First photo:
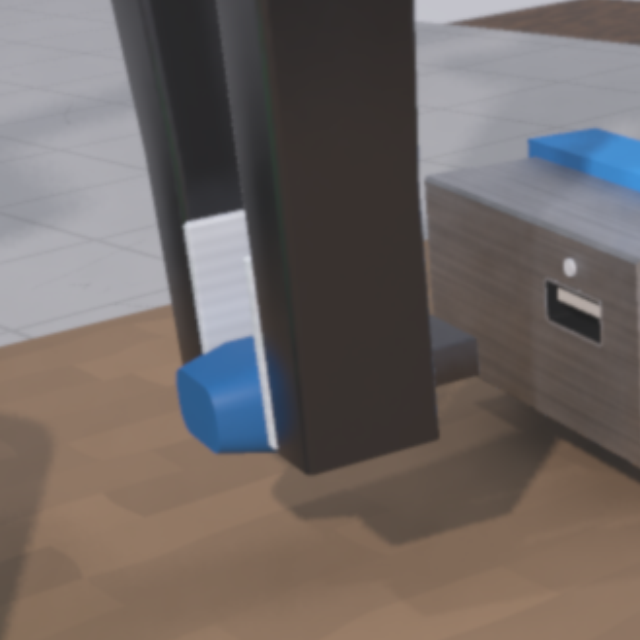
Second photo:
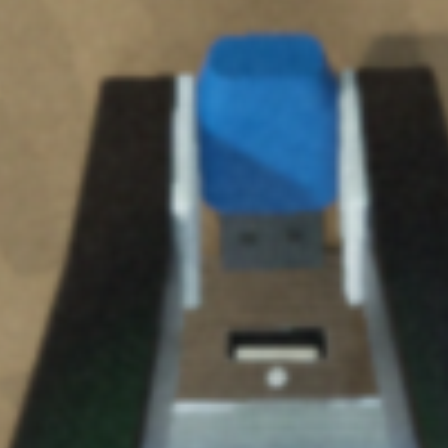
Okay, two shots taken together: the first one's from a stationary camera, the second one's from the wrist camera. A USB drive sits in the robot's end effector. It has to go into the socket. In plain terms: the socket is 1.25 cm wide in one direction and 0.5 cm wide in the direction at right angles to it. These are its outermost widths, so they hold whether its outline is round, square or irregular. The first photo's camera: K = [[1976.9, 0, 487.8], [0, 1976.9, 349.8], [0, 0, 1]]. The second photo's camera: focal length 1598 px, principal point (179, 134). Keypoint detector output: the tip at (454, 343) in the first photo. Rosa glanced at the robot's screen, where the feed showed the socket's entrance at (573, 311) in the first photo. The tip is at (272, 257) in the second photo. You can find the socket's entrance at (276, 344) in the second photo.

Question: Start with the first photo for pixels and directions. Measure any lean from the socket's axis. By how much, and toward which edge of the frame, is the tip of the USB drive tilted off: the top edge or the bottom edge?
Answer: 3° toward the top edge

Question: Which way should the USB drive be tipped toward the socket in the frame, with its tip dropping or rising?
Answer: dropping
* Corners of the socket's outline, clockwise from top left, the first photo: (545, 279), (600, 303), (601, 345), (547, 319)
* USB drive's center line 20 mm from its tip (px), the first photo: (290, 386)
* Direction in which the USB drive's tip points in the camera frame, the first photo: [0.88, -0.23, 0.42]
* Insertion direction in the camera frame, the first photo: [0.88, -0.19, 0.43]
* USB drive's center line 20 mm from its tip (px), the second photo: (268, 131)
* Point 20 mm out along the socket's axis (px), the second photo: (274, 236)
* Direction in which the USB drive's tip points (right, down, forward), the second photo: [0.06, 0.74, 0.66]
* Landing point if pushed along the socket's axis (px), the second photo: (274, 339)
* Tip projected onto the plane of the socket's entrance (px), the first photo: (574, 317)

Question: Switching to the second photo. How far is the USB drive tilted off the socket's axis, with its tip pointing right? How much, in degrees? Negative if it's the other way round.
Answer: 0
